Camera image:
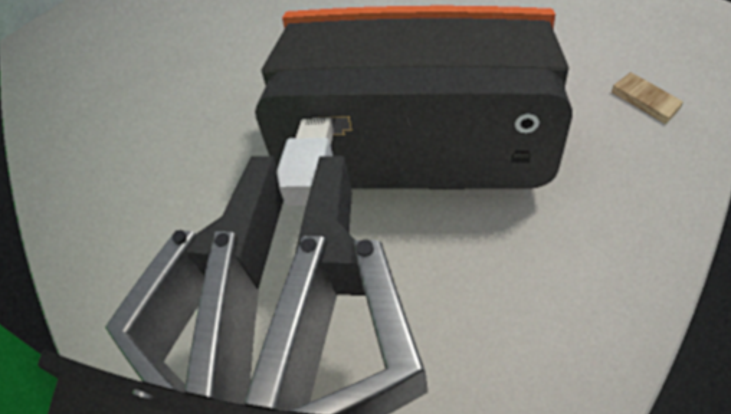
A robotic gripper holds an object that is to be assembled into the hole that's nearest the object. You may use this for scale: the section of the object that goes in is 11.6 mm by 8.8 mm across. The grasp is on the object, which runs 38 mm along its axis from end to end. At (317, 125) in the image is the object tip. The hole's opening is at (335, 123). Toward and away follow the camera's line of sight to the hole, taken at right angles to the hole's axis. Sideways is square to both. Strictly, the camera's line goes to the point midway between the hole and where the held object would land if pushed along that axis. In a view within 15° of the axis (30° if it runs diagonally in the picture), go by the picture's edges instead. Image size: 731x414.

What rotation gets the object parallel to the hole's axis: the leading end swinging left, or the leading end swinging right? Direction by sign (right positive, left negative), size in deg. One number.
+1
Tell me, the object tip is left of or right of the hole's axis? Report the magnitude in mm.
Left, 6 mm
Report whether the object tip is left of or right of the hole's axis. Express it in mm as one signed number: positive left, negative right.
+6
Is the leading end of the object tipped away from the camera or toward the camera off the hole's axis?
Away
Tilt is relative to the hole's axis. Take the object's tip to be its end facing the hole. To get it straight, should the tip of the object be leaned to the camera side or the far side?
Lean it 3° to the camera side.
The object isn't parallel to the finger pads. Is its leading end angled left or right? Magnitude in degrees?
Left, 2°
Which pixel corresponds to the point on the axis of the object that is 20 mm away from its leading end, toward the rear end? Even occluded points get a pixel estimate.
(308, 159)
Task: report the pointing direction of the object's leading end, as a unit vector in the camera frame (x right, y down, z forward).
[-0.04, -0.67, 0.74]
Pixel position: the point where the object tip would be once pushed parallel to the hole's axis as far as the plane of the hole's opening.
(318, 122)
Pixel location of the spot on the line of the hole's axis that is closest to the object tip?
(334, 126)
